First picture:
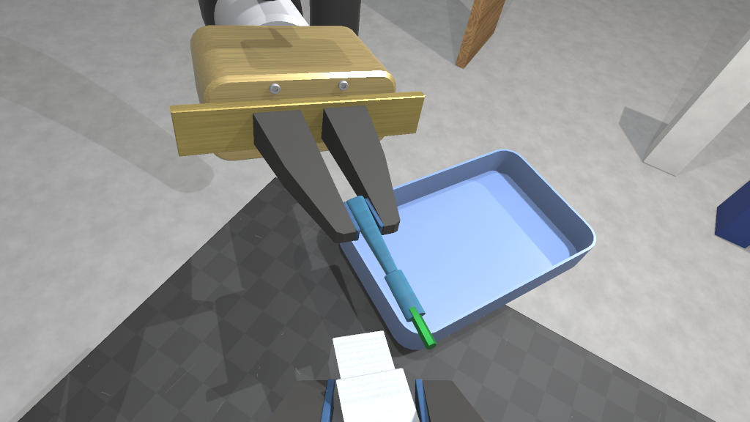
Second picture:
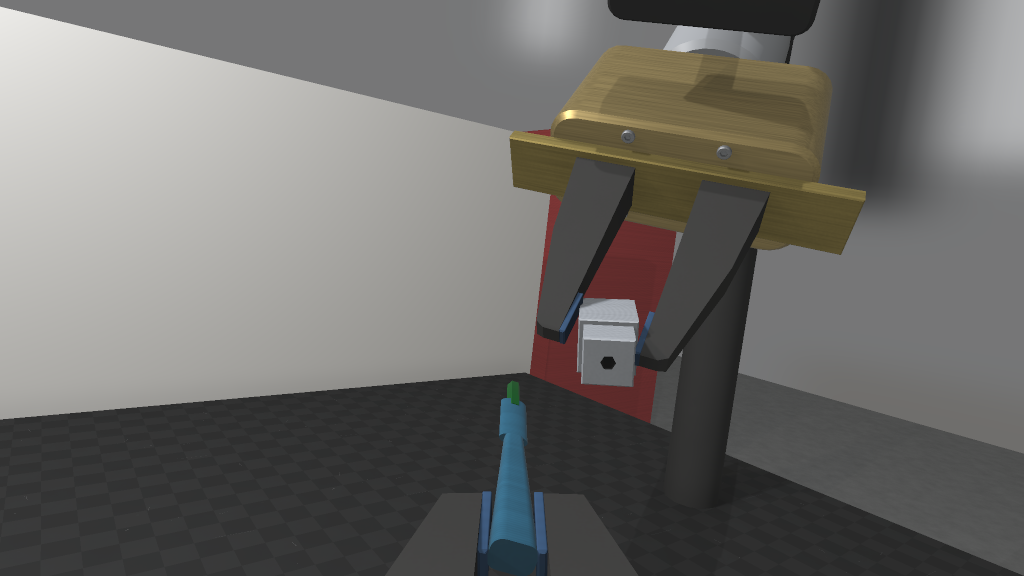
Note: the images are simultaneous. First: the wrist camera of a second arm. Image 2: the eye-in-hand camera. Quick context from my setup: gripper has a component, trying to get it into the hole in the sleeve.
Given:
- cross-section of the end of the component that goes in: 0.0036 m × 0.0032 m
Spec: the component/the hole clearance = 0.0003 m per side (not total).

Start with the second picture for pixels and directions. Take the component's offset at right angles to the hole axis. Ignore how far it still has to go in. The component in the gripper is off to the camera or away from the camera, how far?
Away from the camera, 11.2 mm.

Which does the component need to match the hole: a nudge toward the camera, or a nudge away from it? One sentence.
It needs a nudge toward the camera.

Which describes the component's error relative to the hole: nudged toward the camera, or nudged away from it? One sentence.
It's nudged away from the camera.

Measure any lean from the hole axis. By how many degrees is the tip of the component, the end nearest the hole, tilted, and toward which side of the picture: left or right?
8° to the left

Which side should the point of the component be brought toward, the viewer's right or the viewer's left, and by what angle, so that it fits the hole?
The viewer's right, 8°

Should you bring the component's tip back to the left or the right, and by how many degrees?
The right, 8°

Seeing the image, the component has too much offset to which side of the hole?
The left

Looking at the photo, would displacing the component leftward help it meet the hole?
No

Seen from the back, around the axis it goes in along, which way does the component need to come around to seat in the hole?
Counterclockwise

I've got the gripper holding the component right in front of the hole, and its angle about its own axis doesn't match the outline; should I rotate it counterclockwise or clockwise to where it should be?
Rotate it 18° counterclockwise.
